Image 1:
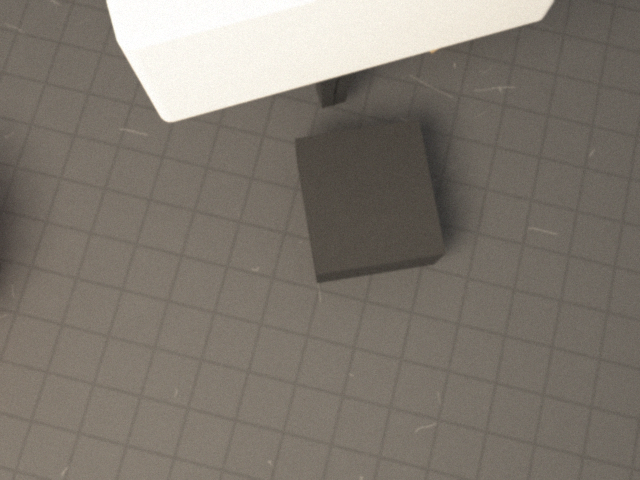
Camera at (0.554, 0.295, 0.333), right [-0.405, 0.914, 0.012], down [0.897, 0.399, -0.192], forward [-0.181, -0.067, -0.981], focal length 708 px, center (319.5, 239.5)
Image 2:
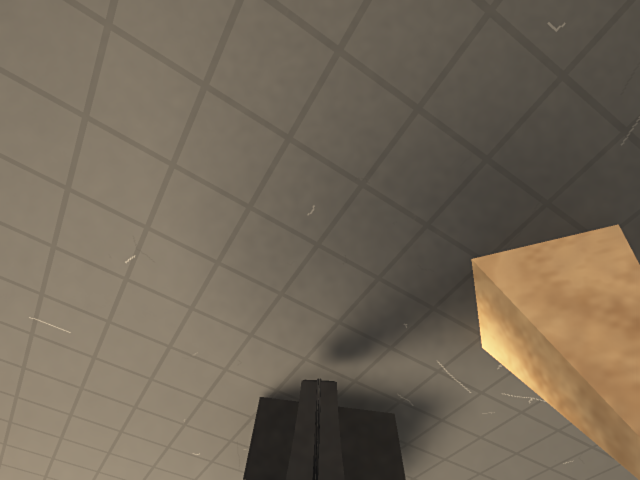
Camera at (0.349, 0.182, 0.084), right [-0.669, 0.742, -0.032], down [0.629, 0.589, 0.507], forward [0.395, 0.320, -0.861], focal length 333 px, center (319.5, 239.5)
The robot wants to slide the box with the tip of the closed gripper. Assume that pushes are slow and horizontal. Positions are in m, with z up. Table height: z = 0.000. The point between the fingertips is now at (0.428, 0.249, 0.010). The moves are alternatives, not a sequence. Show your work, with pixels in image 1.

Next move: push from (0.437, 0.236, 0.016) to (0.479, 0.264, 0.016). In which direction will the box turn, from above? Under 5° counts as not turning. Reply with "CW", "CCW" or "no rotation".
Center of mass: (366, 203)
Path: (298, 100) to (315, 200)
Looking along the push, its line passes 0.023 m right of the center of mass.
Pushing on the right turns it counterclockwise.
Answer: CCW

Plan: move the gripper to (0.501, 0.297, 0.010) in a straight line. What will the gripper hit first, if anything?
Path of the gripper's tip: (330, 97) to (363, 275)
Height above the table: 0.010 m to 0.010 m
After 0.018 m, a finger hits the box at (327, 133).
Answer: The box

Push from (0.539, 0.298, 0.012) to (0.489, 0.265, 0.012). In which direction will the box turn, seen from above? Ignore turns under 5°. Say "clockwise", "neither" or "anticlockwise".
Center of mass: (366, 203)
Path: (331, 351) to (309, 222)
Looking along the push, its line passes 0.027 m left of the center of mass.
Pushing on the left turns it clockwise.
Answer: clockwise
